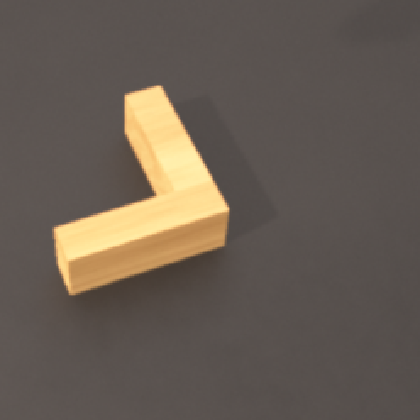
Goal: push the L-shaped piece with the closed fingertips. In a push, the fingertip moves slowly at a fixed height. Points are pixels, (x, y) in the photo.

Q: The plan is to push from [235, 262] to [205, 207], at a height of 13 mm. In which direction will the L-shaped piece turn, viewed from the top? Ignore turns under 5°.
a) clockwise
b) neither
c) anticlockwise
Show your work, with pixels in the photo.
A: In the photo, it goes mostly up.
The center of mass is at [153, 198].
The push's line passes right of the center of mass.
Pushing up, right of the center of mass, turns it counterclockwise.
Answer: c
